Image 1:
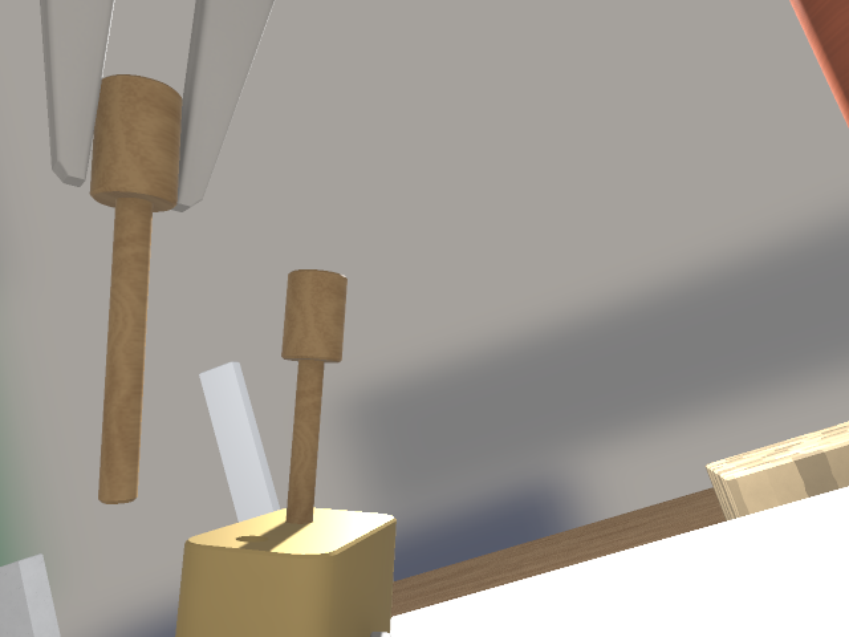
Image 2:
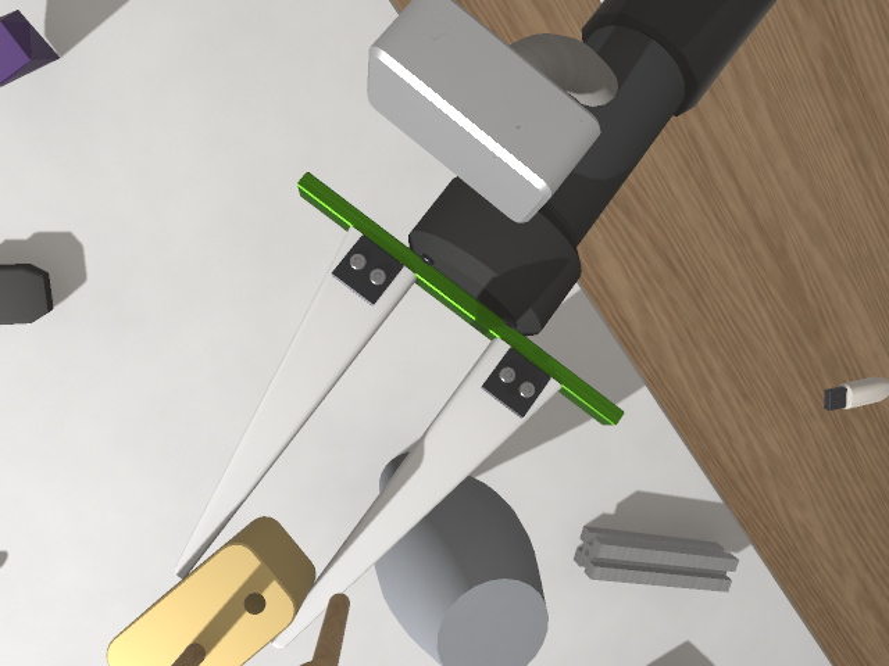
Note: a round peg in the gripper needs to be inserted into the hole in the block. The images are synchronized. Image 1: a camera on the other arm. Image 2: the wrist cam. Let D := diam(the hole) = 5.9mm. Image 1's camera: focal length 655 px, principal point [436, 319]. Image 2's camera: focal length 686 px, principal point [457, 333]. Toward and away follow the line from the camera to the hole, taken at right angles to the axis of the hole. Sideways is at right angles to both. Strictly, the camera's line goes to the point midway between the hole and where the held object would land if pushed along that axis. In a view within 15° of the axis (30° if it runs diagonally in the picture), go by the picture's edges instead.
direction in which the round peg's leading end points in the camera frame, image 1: [-0.01, 0.99, -0.11]
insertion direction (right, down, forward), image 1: [-0.05, 0.99, -0.14]
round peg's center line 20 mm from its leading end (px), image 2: [332, 633]
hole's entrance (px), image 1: [252, 538]
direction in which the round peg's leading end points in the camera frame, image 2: [-0.08, 0.03, 1.00]
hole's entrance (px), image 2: [254, 603]

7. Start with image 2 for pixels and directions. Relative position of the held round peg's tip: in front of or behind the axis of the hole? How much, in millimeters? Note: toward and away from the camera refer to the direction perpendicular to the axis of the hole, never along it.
14.4 mm in front

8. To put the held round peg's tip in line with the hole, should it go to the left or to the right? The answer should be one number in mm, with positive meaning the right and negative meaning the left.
-19.6

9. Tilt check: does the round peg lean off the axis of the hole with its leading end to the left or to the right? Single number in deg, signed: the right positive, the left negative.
-3

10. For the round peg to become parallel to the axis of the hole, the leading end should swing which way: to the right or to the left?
right
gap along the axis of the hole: 8.0 mm
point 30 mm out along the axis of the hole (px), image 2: [220, 650]
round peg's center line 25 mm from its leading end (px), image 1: [126, 344]
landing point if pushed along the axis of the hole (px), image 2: [343, 592]
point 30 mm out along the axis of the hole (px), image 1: [266, 374]
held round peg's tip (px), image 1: [117, 501]
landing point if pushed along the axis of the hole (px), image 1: [111, 554]
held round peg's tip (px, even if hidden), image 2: [339, 603]
